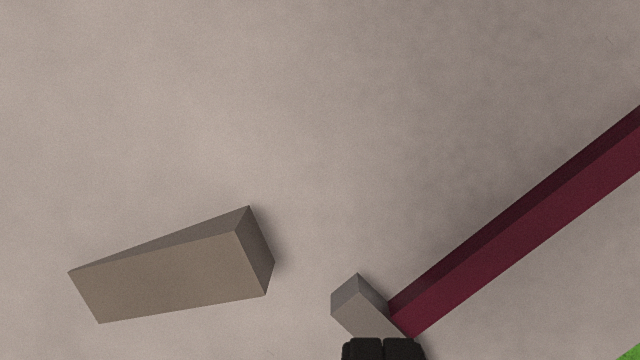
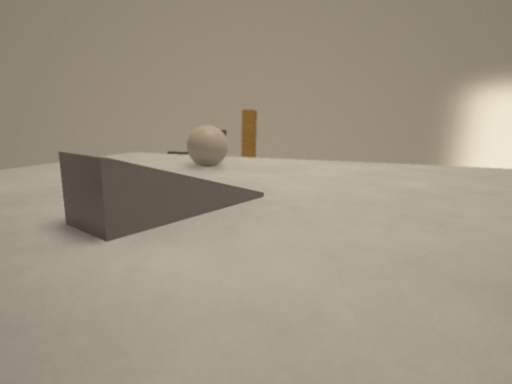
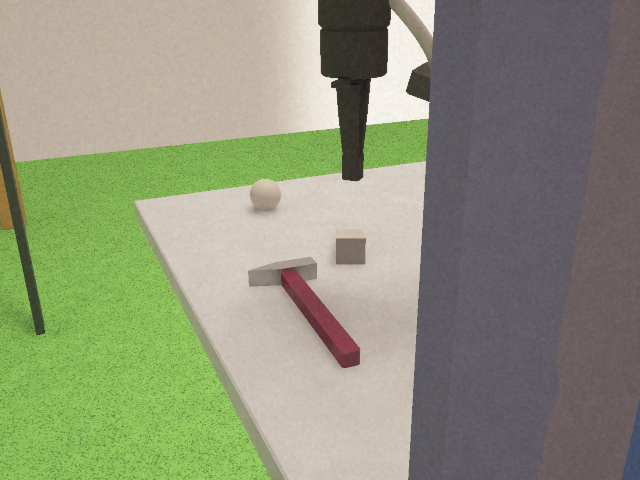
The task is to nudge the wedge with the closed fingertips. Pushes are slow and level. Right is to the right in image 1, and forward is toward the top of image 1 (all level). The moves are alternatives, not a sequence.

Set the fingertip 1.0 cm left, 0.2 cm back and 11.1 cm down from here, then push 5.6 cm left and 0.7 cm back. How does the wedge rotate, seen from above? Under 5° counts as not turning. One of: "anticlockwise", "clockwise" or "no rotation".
anticlockwise

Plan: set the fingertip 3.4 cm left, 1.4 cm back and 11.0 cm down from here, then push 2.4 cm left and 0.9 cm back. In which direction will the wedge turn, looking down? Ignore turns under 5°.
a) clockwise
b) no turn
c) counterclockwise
b

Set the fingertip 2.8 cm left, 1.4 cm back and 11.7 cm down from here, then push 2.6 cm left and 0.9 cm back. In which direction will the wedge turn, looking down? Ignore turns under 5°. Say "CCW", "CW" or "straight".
straight
